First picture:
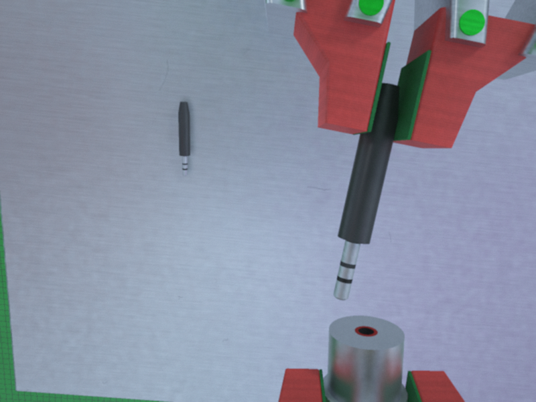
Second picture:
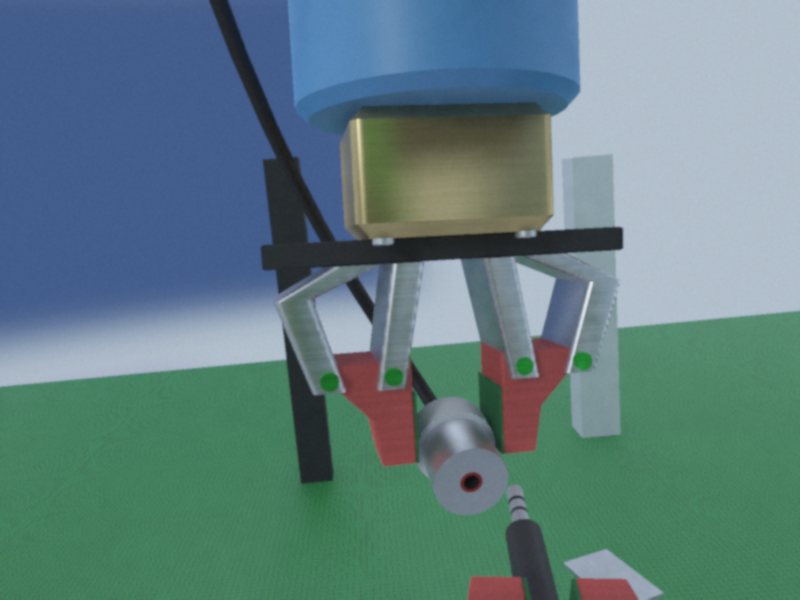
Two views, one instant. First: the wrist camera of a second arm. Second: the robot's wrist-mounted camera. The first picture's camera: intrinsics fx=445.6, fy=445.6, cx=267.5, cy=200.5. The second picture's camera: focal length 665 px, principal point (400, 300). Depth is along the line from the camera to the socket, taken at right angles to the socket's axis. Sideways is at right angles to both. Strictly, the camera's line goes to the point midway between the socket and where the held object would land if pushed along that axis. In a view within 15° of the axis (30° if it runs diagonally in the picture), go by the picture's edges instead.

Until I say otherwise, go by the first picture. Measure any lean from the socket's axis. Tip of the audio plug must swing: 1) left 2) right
2

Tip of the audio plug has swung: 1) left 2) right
1

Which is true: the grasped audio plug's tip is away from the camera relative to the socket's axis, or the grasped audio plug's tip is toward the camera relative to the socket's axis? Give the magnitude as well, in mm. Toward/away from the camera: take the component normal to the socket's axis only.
toward, 4.7 mm

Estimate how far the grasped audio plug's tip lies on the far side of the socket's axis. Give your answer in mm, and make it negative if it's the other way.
-4.7

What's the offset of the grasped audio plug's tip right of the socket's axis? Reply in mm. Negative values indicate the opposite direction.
-6.2

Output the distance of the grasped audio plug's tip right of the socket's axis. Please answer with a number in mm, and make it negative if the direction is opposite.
-6.2

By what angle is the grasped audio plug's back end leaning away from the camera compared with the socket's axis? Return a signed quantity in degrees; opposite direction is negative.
5.2

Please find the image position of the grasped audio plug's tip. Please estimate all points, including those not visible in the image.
(340, 298)

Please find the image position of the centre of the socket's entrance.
(366, 331)

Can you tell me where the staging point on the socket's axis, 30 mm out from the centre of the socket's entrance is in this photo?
(371, 208)

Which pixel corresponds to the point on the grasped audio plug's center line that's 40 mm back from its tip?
(379, 124)

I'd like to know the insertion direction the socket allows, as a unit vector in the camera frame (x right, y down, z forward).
[0.00, 0.98, 0.17]

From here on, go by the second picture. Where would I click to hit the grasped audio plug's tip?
(514, 489)

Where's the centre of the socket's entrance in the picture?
(471, 482)

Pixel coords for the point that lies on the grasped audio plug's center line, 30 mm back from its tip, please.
(536, 595)

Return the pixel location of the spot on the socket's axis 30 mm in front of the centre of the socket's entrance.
(512, 570)

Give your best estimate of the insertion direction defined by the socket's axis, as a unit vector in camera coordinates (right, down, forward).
[-0.16, -0.30, 0.94]

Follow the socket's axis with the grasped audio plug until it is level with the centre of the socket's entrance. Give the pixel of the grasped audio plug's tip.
(500, 466)

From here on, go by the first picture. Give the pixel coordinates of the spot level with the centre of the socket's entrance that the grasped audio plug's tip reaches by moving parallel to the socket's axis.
(338, 337)
